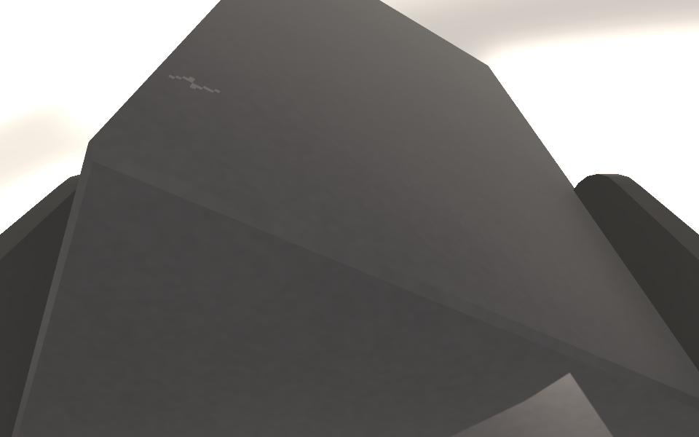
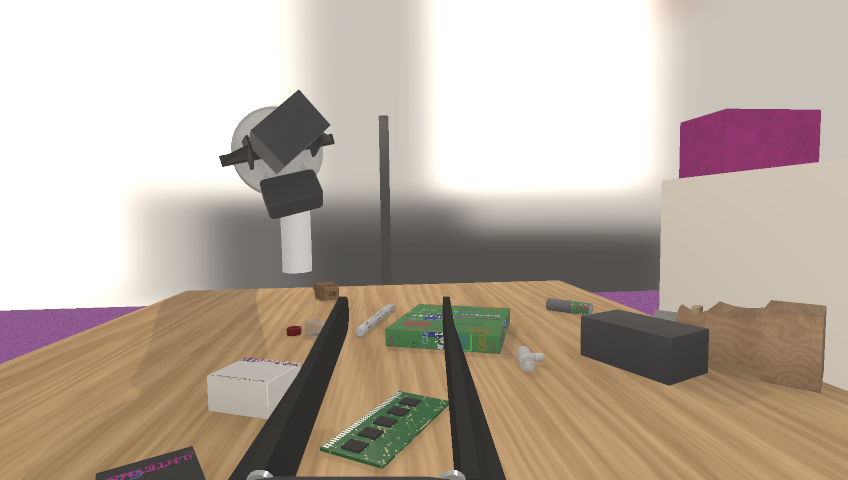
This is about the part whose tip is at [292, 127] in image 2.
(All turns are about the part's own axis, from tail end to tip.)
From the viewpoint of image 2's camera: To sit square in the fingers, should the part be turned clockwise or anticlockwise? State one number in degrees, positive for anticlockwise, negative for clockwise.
-28.9
